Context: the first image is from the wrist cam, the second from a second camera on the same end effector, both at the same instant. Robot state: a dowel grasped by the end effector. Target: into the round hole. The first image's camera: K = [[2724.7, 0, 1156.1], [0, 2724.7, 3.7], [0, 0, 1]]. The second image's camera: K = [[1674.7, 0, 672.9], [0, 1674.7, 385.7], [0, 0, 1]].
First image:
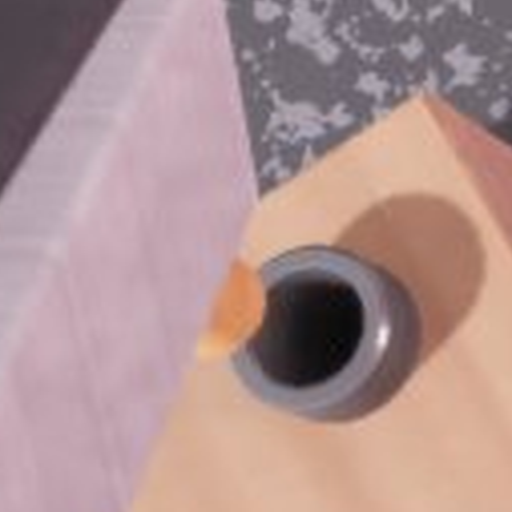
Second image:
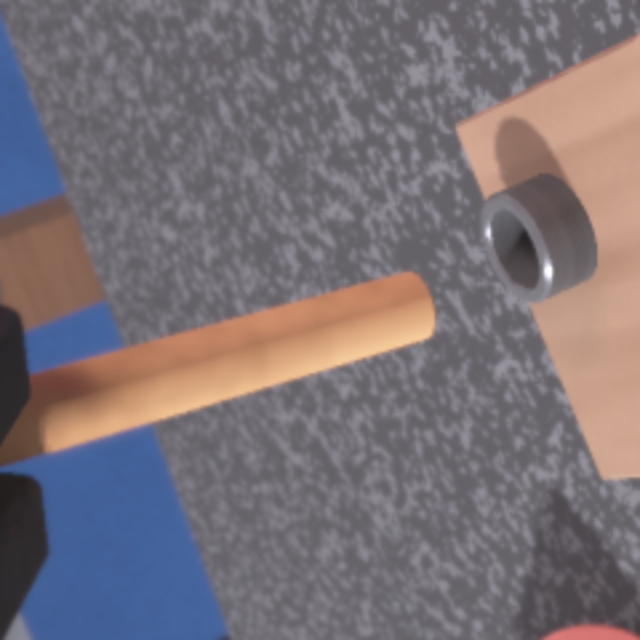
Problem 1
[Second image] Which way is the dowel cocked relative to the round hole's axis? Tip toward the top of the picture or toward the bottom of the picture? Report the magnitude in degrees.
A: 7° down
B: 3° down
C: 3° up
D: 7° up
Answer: A
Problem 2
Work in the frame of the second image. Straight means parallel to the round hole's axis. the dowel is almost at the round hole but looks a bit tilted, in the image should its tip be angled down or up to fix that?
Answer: its tip should be angled up.
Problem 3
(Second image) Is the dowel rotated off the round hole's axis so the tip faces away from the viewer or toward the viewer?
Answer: Away
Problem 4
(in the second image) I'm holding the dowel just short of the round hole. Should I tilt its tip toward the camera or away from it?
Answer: Toward the camera.
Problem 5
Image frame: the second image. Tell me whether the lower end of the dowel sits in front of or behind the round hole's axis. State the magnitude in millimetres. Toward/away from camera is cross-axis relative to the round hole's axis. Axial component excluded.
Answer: In front, 0.2 mm
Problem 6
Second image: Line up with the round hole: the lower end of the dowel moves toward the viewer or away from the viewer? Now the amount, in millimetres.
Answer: Away, 0.2 mm
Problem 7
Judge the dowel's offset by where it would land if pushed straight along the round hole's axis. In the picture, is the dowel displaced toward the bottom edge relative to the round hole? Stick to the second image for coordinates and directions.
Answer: Yes
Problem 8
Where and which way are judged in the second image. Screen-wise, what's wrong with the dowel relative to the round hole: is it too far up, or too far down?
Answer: It's too far down on the screen.
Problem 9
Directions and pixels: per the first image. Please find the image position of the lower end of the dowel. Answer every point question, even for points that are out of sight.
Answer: [213, 306]
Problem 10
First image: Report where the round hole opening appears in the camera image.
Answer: [305, 326]
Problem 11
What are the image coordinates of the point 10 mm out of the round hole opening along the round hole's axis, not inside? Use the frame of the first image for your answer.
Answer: [235, 296]
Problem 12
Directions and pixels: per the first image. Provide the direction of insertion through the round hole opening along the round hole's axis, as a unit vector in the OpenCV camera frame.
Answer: [0.13, 0.29, 0.95]
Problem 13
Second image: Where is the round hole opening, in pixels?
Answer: [512, 250]
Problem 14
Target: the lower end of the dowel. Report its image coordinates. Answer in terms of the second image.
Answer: [415, 305]
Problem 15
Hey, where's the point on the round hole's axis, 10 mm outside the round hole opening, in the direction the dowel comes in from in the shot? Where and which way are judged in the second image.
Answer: [421, 289]
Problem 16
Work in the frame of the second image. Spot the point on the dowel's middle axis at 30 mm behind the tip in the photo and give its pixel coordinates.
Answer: [87, 399]
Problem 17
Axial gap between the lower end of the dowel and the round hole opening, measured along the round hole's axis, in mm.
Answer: 11.3 mm
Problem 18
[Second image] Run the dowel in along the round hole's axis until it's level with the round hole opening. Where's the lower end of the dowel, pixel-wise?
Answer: [518, 260]
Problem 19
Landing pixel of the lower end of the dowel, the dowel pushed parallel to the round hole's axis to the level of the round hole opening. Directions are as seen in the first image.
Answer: [294, 339]
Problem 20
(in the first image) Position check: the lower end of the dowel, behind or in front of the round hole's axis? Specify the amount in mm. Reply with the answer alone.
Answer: Behind, 0.3 mm
